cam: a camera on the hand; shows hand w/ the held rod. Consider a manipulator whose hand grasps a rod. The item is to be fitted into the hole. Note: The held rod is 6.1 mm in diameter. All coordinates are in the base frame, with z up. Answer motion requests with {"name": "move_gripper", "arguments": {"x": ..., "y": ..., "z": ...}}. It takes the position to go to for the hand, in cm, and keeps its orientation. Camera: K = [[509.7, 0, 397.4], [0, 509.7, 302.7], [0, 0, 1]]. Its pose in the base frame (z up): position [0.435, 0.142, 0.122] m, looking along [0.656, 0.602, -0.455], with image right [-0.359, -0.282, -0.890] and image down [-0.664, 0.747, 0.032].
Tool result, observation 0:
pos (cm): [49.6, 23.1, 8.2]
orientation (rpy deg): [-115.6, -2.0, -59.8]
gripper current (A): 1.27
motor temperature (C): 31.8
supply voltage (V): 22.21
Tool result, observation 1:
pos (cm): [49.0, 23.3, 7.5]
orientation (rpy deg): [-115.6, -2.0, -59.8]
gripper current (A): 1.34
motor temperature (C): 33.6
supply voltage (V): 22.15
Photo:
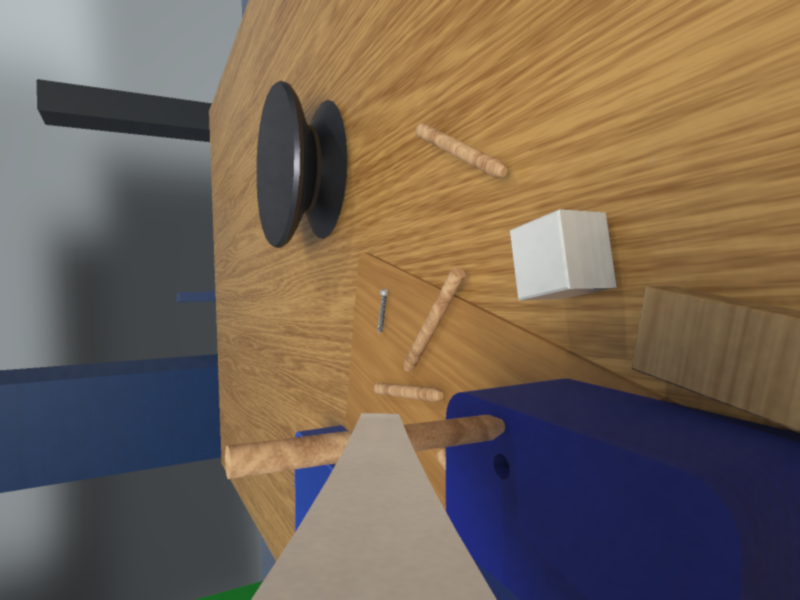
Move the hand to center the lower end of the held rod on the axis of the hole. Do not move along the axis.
{"name": "move_gripper", "arguments": {"x": 48.4, "y": 24.2, "z": 7.5}}

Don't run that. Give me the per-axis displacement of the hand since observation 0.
[-0.6, 0.2, -0.7]

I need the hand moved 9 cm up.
{"name": "move_gripper", "arguments": {"x": 49.0, "y": 23.3, "z": 16.5}}
